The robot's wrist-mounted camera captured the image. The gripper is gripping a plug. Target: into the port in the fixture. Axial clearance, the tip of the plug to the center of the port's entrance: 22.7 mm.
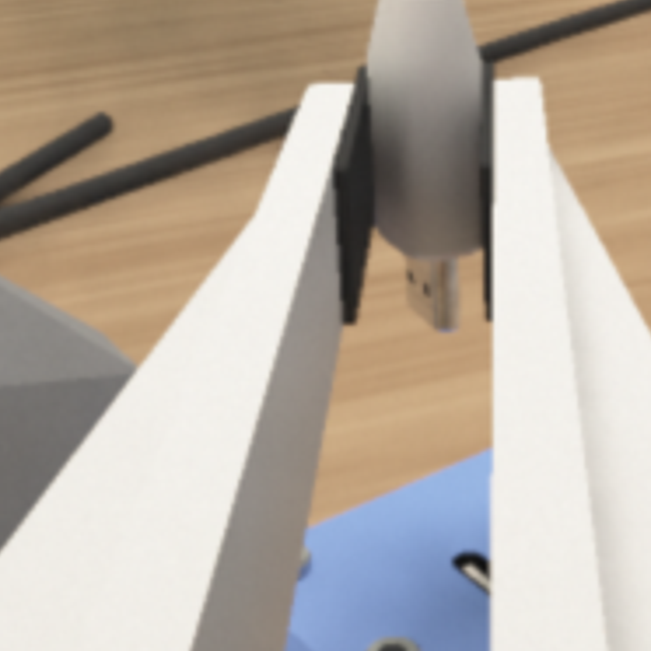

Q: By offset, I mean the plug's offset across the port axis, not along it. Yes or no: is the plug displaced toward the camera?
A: No

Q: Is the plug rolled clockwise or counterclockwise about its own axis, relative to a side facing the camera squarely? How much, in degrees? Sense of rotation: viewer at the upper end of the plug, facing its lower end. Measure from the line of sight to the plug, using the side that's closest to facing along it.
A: Counterclockwise, 21.2 deg

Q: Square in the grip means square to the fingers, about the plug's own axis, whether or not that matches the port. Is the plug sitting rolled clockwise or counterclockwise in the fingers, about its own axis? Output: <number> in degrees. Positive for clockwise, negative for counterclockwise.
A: -24.3

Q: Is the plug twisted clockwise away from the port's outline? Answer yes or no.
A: Yes

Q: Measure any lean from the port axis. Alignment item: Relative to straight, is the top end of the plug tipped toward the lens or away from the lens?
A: The top end is tipped 6.5° away from the lens.

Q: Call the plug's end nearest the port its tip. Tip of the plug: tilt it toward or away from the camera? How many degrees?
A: Away, 6.5°
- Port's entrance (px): [488, 577]
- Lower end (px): [433, 317]
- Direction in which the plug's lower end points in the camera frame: [0.03, 0.98, 0.19]
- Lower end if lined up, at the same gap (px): [480, 344]
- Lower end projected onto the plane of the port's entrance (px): [443, 543]
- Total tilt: 6.5 deg
